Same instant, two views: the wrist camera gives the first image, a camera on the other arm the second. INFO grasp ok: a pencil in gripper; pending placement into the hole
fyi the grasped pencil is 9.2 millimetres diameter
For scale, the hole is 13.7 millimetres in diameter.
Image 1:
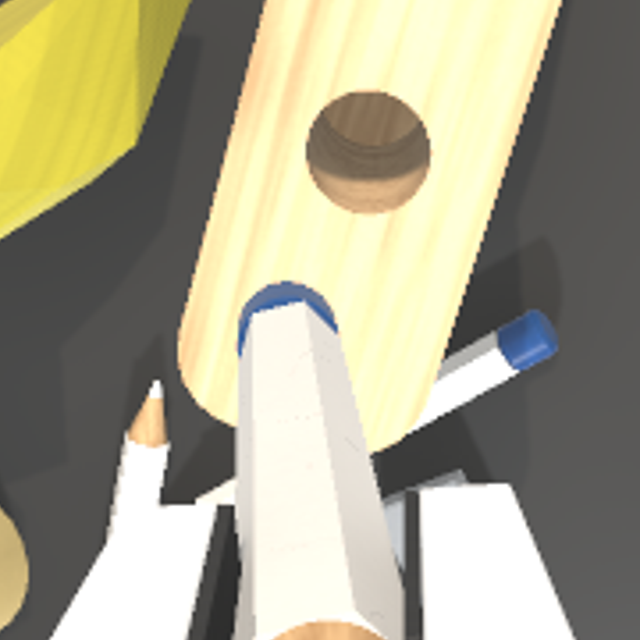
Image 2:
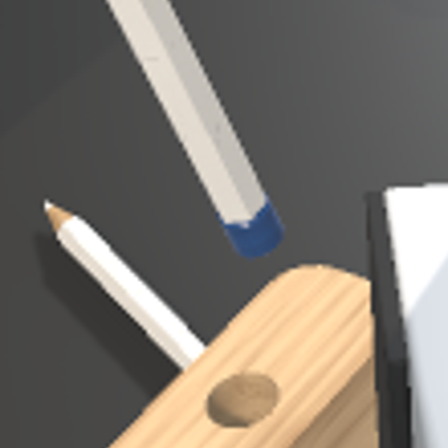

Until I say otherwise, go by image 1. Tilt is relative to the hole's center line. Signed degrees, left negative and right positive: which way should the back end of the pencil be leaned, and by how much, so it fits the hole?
-5°
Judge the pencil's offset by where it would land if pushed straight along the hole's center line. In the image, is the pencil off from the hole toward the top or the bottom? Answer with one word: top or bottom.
bottom
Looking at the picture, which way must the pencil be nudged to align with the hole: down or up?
Up
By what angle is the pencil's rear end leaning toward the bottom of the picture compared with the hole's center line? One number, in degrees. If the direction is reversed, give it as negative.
-7
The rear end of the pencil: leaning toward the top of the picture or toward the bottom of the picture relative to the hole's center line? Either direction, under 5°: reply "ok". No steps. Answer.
Up
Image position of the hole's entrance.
[368, 153]
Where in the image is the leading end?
[287, 328]
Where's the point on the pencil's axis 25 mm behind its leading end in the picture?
[294, 393]
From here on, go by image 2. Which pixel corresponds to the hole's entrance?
[242, 400]
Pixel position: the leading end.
[260, 241]
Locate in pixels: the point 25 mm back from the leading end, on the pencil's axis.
[209, 140]
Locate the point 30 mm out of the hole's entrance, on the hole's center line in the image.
[203, 279]
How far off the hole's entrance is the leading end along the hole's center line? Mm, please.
31 mm
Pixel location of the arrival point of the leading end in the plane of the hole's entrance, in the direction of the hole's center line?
[297, 368]
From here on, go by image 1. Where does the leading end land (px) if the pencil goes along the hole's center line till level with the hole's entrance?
[304, 235]
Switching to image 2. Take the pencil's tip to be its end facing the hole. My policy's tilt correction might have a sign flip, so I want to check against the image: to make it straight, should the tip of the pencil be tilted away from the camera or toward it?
The tip should be tilted toward the camera.
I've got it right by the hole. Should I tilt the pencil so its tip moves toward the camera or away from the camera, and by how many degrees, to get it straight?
Tip toward the camera, 3°
